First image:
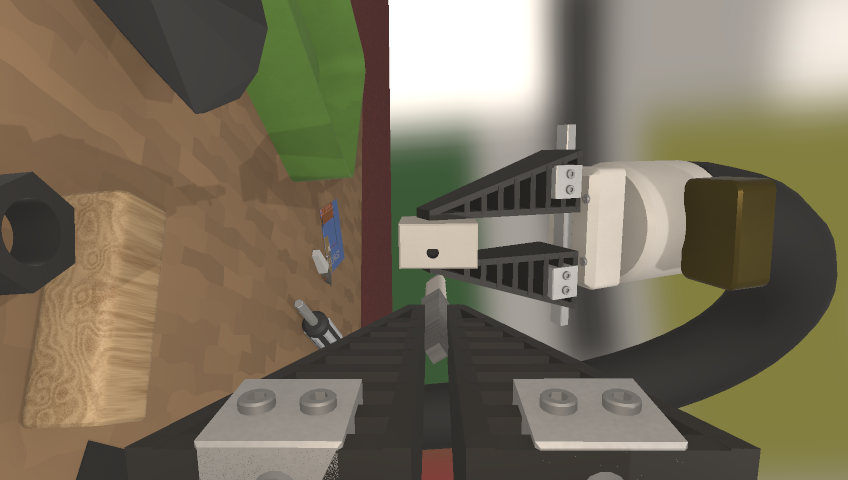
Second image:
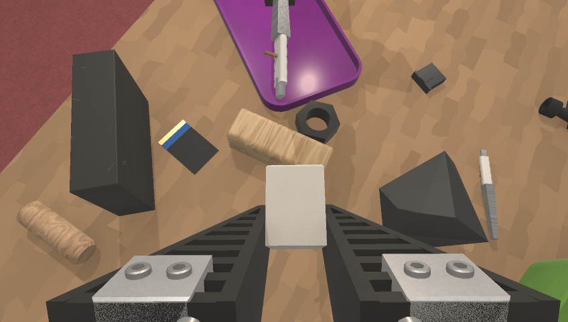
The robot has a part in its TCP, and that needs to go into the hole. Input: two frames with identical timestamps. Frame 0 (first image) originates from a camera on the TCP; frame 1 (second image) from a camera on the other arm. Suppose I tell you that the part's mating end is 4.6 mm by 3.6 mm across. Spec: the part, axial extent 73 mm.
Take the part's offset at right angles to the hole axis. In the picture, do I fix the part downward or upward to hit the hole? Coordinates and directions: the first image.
Fix it upward in the picture.
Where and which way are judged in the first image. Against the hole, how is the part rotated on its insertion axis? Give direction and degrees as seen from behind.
Anticlockwise 31.7°
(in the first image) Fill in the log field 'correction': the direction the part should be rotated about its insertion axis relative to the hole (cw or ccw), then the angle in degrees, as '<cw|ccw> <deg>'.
cw 31.7
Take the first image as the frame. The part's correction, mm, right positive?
-1 mm
